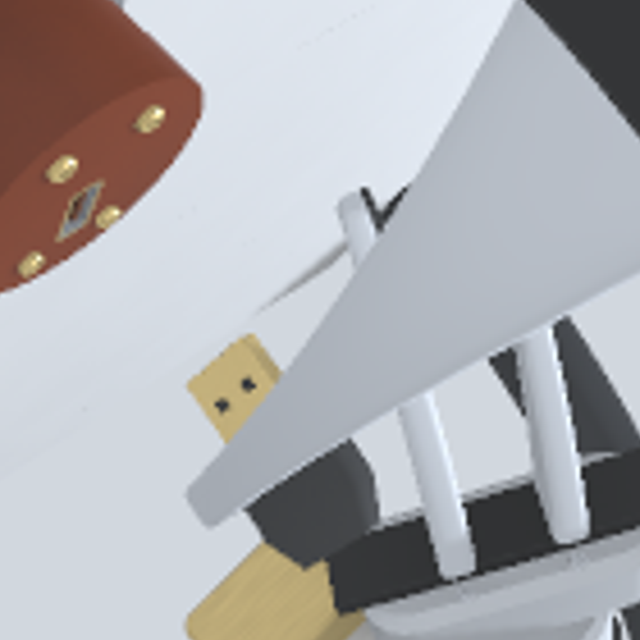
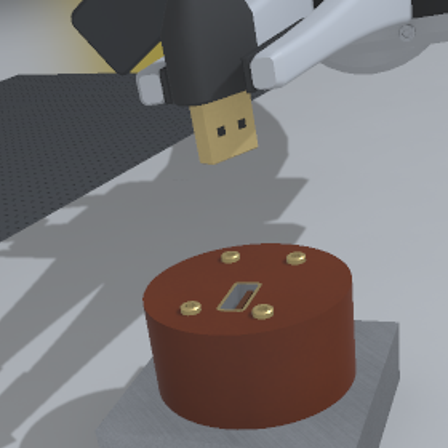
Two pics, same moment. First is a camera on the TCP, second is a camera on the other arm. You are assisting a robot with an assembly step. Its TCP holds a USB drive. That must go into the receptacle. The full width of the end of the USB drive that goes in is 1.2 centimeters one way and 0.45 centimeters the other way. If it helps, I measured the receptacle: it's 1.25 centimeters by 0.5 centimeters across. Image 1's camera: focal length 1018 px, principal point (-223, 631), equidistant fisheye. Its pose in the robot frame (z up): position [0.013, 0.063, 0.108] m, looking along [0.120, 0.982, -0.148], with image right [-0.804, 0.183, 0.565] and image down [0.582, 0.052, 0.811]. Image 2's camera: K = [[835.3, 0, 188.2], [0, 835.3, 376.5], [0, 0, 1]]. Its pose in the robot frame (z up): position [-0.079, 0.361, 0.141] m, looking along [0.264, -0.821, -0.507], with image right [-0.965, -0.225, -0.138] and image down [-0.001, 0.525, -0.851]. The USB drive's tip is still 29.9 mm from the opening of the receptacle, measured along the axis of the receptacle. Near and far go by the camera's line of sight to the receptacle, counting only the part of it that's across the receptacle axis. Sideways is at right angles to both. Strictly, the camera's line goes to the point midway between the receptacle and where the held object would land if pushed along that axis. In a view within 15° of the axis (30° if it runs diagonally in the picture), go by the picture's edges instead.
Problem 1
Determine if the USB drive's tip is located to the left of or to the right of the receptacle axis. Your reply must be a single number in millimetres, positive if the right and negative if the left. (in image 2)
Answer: 1.3
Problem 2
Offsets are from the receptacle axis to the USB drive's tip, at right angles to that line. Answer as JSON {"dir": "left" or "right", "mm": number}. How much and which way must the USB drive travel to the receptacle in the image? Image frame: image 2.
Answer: {"dir": "left", "mm": 1.3}
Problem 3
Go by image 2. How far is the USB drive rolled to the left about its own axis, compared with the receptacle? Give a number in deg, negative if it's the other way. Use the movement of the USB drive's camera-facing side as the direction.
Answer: 31.4
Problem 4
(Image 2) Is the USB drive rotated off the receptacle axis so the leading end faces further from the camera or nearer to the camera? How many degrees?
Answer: nearer, 2.6°
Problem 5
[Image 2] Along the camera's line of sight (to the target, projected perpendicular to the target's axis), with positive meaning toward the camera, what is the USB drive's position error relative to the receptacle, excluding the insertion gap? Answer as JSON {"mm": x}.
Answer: {"mm": -2.7}
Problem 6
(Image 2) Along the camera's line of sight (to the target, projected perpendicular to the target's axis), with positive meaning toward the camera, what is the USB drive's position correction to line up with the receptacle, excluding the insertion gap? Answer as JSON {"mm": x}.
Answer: {"mm": 2.7}
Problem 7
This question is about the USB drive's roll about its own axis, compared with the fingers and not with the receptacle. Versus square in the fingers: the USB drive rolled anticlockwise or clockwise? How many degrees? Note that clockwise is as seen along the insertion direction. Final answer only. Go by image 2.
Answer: clockwise, 31.4°
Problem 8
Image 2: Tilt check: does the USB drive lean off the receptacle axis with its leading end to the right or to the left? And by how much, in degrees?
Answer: right, 3.3°
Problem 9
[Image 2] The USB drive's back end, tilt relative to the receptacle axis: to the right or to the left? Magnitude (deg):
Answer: left, 3.3°
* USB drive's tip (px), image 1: (218, 358)
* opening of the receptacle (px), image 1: (79, 211)
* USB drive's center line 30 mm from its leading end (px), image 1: (339, 540)
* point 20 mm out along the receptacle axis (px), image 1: (167, 313)
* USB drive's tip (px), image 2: (229, 155)
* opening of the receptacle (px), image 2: (239, 296)
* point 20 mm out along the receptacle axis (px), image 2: (229, 208)
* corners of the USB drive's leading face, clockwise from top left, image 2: (199, 163), (244, 146), (259, 147), (213, 165)
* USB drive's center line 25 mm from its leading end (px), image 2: (206, 23)
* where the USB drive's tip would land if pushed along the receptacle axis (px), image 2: (244, 290)
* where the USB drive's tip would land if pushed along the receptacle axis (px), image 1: (84, 200)
